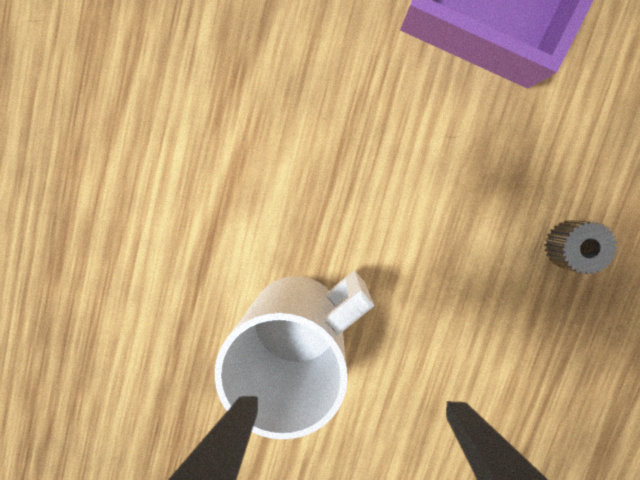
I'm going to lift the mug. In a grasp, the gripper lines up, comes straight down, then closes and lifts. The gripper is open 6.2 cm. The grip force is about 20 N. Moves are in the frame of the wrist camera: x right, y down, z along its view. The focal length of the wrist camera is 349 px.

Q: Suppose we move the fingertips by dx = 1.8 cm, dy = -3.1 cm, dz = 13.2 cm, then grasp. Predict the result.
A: A finger catches its edge, and pushes it aside.

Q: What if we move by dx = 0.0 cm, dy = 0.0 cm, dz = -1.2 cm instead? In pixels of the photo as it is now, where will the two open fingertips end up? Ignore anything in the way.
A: (250, 422) and (461, 428)

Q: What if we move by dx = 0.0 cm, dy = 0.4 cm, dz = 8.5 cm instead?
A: (284, 341) and (392, 343)

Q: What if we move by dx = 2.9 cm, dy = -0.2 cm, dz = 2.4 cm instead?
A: (341, 370) and (498, 374)

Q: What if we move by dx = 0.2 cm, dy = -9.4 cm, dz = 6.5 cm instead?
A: (284, 163) and (404, 164)

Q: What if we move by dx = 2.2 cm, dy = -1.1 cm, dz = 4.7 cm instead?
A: (322, 331) and (455, 334)

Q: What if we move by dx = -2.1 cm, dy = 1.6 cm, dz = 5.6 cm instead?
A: (236, 382) and (362, 385)
